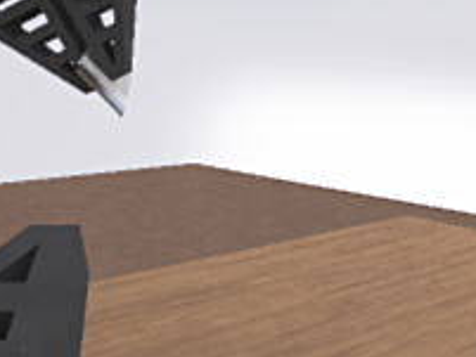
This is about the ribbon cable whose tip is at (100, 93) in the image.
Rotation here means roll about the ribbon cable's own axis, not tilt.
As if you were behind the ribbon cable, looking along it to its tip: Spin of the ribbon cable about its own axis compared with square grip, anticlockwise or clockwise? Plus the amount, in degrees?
12.3 deg clockwise

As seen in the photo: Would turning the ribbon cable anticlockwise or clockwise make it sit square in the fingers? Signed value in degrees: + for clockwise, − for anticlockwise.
12.3

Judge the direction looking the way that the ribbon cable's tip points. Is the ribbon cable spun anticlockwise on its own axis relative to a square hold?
no
